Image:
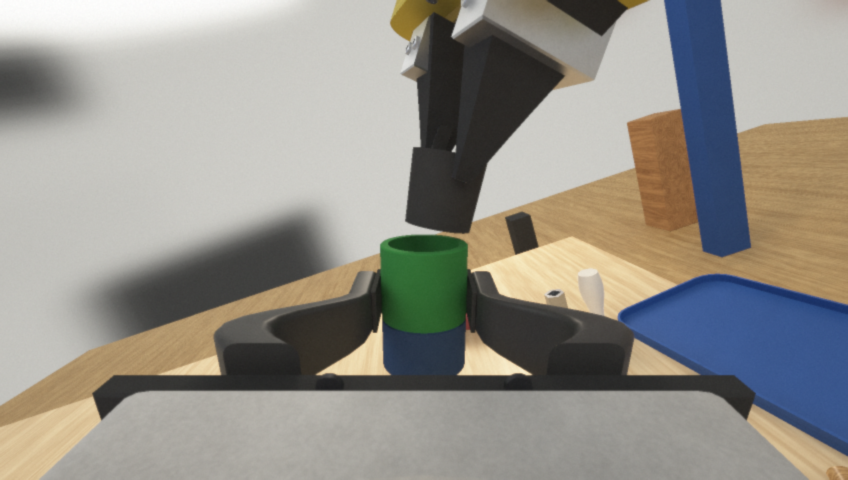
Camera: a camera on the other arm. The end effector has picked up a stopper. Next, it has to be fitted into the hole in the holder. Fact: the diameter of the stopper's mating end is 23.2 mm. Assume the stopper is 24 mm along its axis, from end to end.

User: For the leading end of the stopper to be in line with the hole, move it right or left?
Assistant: left
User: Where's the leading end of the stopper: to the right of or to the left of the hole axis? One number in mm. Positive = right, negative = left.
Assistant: 4.3
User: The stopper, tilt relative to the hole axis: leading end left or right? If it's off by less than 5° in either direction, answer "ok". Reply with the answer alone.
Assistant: left
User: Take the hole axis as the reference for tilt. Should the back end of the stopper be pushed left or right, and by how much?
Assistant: Left, 10°
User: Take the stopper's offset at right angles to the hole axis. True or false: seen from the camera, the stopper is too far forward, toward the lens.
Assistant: False
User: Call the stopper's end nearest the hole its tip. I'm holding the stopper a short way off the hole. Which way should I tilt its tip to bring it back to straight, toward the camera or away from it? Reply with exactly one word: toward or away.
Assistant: away
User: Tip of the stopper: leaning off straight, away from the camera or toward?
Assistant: Toward
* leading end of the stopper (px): (437, 226)
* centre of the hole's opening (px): (424, 243)
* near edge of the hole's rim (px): (423, 252)
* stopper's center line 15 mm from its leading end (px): (445, 181)
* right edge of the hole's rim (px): (460, 243)
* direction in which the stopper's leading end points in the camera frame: [-0.17, 0.97, 0.17]
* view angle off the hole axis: 77°
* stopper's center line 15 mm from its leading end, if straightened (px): (437, 180)
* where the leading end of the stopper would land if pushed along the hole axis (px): (437, 240)
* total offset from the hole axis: 5.9 mm
